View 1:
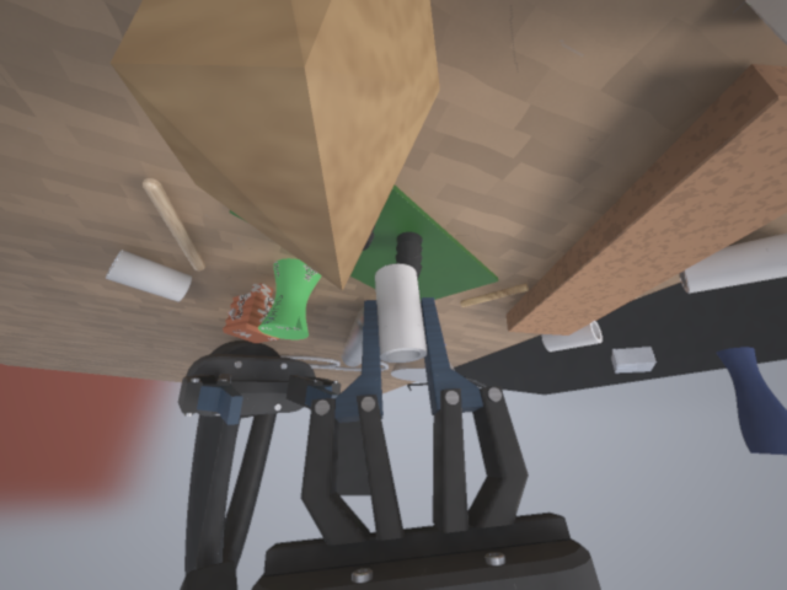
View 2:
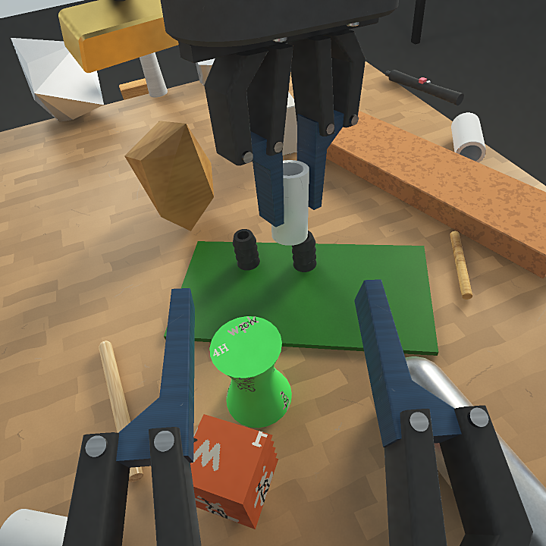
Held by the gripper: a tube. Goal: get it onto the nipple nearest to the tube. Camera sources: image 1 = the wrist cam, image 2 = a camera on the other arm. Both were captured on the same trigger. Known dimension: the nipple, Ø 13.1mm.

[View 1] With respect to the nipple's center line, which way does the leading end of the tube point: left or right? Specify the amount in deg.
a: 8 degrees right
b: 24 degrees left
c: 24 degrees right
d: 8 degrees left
d

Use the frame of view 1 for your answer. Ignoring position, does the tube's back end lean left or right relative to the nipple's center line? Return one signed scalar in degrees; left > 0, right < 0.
-8

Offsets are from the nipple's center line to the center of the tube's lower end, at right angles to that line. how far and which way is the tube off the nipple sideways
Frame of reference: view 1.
5.7 mm left

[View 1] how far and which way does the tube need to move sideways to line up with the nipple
5.7 mm right

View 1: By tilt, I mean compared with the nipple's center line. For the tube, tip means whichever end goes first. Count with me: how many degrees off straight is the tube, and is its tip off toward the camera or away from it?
3 degrees, away from the camera.

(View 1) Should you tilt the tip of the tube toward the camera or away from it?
toward

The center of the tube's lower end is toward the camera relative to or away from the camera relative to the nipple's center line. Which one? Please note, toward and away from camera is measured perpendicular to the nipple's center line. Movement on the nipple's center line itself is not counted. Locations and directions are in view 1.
Toward
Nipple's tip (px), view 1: [407, 276]
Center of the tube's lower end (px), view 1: [395, 275]
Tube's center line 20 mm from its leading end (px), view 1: [399, 315]
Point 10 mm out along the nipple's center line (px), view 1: [407, 295]
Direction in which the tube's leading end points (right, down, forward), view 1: [-0.08, -0.87, 0.49]
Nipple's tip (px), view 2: [302, 236]
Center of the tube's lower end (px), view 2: [289, 235]
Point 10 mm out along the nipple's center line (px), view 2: [301, 221]
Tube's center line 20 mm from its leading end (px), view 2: [289, 201]
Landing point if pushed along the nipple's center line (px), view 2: [290, 238]
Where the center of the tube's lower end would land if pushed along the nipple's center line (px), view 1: [395, 271]

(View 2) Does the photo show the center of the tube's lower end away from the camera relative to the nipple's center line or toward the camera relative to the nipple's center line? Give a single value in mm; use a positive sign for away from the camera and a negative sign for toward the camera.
-0.7
